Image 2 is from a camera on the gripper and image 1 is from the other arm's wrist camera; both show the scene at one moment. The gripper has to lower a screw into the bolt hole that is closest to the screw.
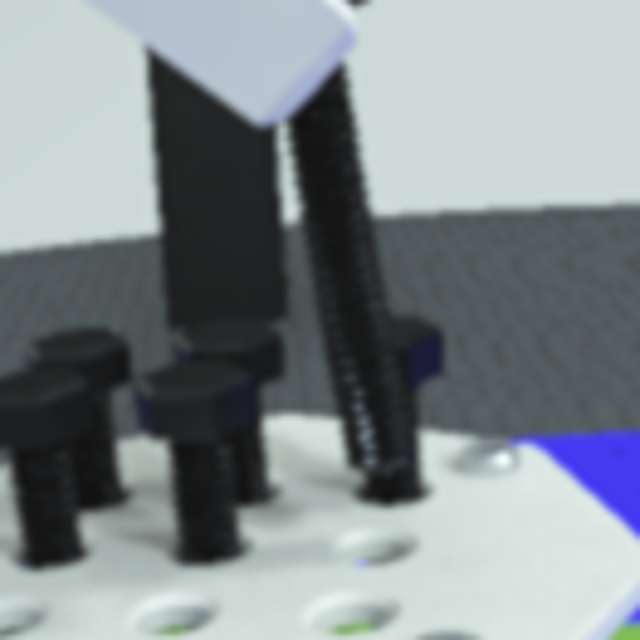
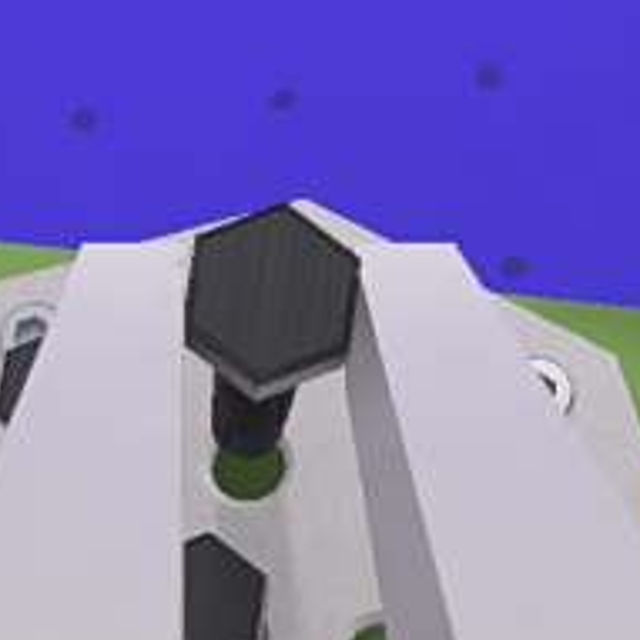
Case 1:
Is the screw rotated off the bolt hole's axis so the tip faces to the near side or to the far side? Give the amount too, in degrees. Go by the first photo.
7° to the far side

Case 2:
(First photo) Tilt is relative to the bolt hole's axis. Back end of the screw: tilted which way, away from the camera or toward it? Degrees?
Toward the camera, 7°

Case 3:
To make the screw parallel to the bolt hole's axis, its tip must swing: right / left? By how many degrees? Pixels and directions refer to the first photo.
7° left

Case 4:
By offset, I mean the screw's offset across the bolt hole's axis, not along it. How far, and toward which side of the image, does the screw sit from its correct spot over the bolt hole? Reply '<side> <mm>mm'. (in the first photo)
right 0.9mm

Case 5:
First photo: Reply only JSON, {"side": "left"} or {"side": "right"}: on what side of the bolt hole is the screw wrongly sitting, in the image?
{"side": "right"}

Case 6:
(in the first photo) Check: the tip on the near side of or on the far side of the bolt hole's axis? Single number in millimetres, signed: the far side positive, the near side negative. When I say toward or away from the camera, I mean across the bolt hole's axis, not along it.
-0.8
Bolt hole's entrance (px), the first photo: [374, 546]
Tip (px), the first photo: [379, 458]
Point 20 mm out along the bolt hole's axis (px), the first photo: [362, 327]
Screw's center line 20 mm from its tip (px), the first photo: [340, 240]
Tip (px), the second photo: [247, 424]
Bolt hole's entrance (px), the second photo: [246, 462]
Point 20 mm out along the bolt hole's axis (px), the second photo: [223, 393]
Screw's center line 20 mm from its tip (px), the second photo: [256, 375]
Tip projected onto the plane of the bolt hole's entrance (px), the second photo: [256, 452]
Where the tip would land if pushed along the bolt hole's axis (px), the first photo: [384, 549]

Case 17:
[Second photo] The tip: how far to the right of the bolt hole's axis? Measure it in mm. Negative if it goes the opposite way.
1.0

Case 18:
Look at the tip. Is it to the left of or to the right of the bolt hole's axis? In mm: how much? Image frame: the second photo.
1.0 mm right

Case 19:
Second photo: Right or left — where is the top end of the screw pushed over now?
It is pushed over to the right.

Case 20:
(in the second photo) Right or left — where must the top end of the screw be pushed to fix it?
It must be pushed to the left.
